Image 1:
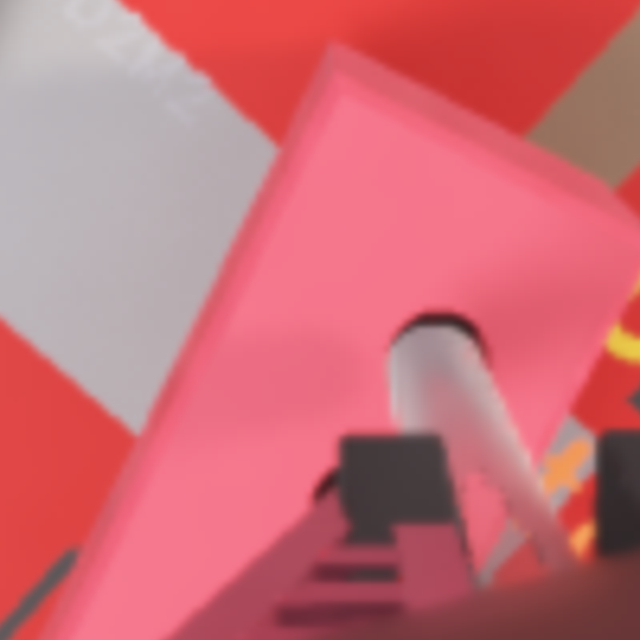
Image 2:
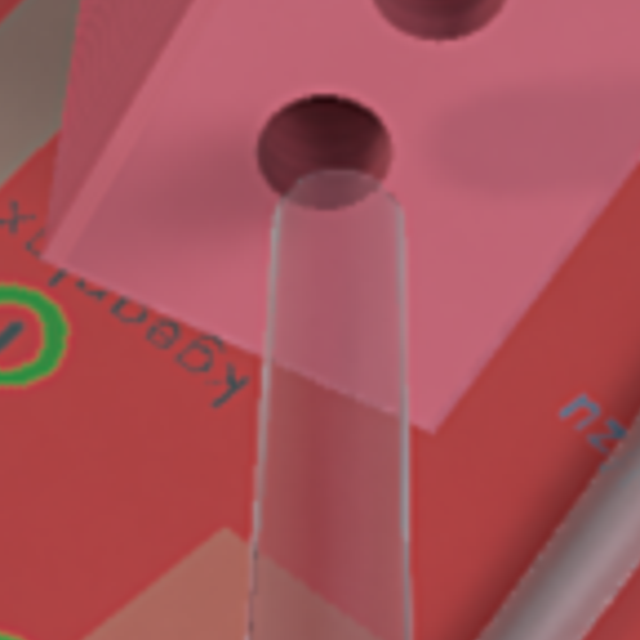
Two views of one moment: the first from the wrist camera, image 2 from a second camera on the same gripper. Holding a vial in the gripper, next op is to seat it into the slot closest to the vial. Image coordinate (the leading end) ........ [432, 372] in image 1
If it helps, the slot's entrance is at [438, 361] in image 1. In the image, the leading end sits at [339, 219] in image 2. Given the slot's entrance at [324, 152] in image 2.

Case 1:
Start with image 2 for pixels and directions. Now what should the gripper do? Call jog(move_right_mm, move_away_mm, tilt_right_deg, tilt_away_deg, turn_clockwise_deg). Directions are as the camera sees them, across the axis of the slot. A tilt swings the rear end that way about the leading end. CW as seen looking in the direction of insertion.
jog(-0.8, -0.5, 2, 0, 0)
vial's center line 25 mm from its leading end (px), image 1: [457, 439]
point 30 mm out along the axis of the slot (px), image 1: [457, 438]
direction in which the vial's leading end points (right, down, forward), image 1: [-0.03, -0.34, 0.94]
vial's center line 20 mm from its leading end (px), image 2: [334, 419]
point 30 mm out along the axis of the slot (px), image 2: [330, 447]
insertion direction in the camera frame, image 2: [0.02, -0.69, 0.72]
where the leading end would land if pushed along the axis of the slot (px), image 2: [337, 158]
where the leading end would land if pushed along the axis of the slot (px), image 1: [428, 356]

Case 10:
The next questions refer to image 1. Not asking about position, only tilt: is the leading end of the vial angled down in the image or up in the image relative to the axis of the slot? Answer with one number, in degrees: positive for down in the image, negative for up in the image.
0
